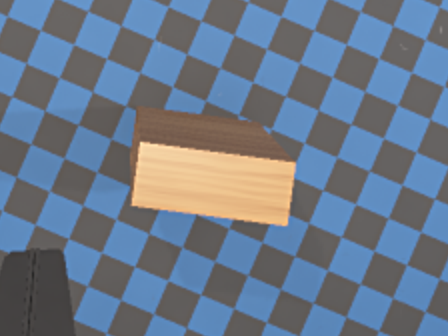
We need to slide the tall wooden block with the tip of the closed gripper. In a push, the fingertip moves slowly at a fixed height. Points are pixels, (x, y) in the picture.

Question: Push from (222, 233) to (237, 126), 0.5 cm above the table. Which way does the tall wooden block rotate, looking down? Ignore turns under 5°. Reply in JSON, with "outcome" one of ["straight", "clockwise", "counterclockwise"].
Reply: {"outcome": "counterclockwise"}
